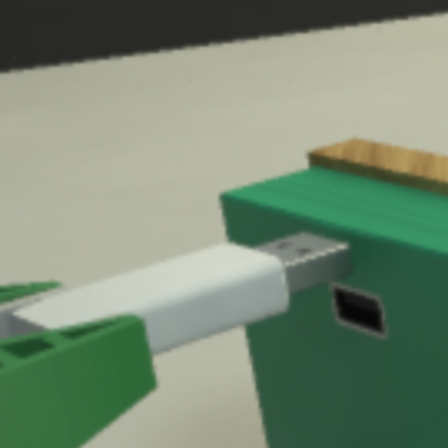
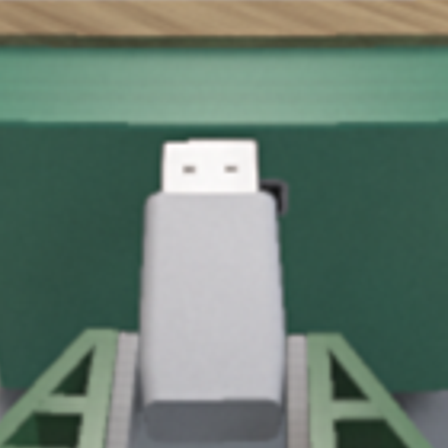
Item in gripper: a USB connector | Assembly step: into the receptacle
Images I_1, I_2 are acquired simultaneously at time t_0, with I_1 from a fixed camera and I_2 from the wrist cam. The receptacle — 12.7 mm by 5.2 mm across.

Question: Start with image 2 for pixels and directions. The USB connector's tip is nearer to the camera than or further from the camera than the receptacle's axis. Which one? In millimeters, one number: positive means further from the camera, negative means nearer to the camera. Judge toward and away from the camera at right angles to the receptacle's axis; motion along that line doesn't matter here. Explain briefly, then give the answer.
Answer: Image 2: tip at (210, 155), receptacle at (235, 198)
Image 1: tip at (329, 252), receptacle at (358, 309)
Let g be the gap along the axis, d the offset away from image 2's camera, and s the offset to the right in image 2
s ≈ -3.6 mm
In image 2 it looks -5.6 mm out along the axis: 0.65 g + 0.76 d + 0.01 s = -5.6
In image 1 it looks -9.2 mm across the axis (down is positive): 0.92 d + 0.38 s = -9.2
Solving: g = 1.4 mm, d = -8.5 mm
Answer: -8.5
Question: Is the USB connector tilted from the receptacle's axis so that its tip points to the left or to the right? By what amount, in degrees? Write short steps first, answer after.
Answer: Tip at (210, 155)
30 mm back along its center line: (211, 318)
If it were straight, that would be at (201, 319)
The difference has a component of 10.6 px to the right
At about 8.89 px/mm, that's 10.6 / 8.89 = 1.2 mm
Its rear end leans asin(1.2 / 30) = 2° that way, so its tip points to the left
Answer: left, 2°
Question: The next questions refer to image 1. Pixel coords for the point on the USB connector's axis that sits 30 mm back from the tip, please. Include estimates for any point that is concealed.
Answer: (143, 312)
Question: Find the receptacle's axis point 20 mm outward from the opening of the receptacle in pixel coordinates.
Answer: (236, 351)
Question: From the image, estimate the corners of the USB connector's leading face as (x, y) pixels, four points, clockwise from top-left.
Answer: (303, 231), (350, 244), (355, 274), (308, 260)
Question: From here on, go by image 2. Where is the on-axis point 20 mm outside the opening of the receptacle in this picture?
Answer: (232, 301)
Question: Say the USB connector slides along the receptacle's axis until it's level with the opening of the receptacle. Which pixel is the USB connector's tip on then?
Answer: (210, 148)
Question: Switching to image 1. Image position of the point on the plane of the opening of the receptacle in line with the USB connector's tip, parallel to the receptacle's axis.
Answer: (337, 250)
